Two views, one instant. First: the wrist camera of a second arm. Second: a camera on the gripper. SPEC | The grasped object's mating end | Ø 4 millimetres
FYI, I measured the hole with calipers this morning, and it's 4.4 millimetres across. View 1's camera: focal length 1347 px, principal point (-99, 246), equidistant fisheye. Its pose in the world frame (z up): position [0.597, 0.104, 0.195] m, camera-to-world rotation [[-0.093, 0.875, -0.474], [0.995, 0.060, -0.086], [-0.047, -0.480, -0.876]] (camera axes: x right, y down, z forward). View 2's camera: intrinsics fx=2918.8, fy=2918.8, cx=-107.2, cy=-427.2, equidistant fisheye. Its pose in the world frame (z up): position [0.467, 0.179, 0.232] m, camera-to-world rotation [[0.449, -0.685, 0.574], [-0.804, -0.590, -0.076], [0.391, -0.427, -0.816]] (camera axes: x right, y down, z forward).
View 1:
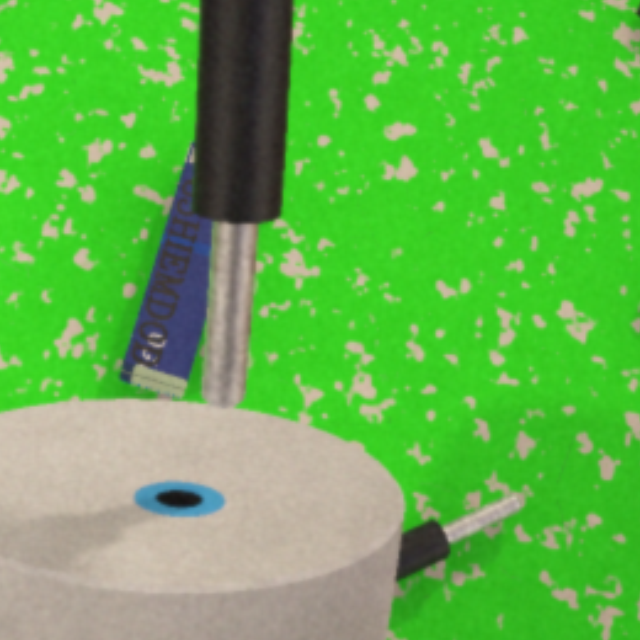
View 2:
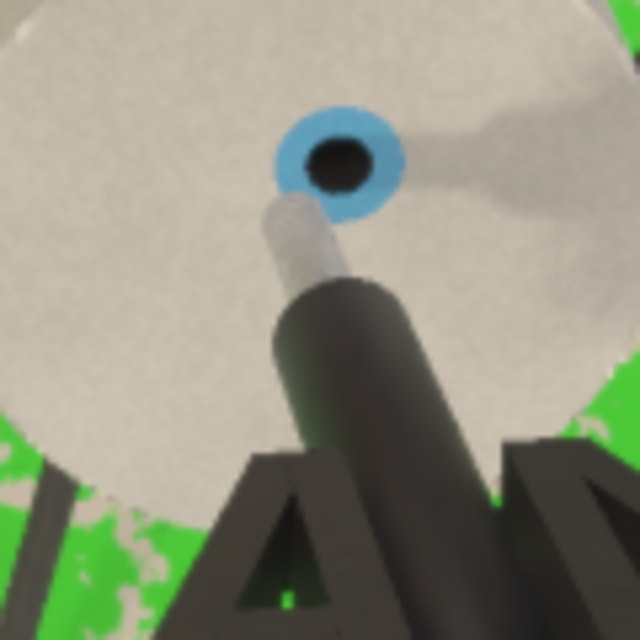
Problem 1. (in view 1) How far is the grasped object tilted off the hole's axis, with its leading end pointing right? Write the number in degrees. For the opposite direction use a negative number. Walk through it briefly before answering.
Leading end at (222, 401)
30 mm back along its center line: (243, 72)
If it were straight, that would be at (239, 65)
The difference has a component of 4.4 px right
At about 11.77 px/mm, that's 4.4 / 11.77 = 0.4 mm
Its back end leans asin(0.4 / 30) = 1° that way, so its leading end points left
So: -1

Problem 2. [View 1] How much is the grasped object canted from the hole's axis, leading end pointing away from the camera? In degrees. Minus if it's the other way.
7

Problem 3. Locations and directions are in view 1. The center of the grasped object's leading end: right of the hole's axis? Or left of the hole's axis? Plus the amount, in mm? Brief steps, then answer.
Leading end at (222, 401), hole at (179, 499)
Gap along the axis ≈ 8.9 mm
Pushed straight in, it lands at (215, 493)
Its miss has a component of 35.8 px right
Scale that way ≈ 10.86 px/mm
Offset = 35.8 / 10.86 = 3.3 mm
So: right, 3.3 mm

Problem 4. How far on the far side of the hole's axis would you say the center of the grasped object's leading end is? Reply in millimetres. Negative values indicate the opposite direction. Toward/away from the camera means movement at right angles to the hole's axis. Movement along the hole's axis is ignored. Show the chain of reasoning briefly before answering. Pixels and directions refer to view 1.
View 1: leading end at (222, 401), hole at (179, 499)
View 2: leading end at (292, 218), hole at (339, 165)
Let g be the gap along the axis, d the offset away from view 1's camera, and s the offset to the right in view 1
s ≈ 3.3 mm
In view 1 it looks 9.0 mm out along the axis: 0.93 g + 0.38 d - 0.01 s = 9.0
In view 2 it looks -3.4 mm across the axis (right is positive): -0.84 d - 0.54 s = -3.4
Solving: g = 8.9 mm, d = 1.9 mm
So: 1.9
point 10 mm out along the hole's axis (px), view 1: (186, 394)
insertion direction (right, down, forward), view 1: [0.00, 0.98, 0.21]
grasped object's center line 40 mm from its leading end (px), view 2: (417, 529)
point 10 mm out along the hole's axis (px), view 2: (353, 239)
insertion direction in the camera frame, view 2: [0.05, -0.27, 0.96]
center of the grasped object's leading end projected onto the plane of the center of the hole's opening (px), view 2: (282, 152)

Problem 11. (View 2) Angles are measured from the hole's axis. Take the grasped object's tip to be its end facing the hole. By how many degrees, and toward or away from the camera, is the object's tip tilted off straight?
5 degrees, away from the camera.

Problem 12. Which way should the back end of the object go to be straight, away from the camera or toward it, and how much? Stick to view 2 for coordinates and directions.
Away from the camera, 5 degrees.

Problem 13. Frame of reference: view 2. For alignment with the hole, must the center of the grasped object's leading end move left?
no

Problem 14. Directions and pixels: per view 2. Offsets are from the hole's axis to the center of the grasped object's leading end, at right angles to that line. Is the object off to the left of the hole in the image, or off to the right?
It's off to the left.
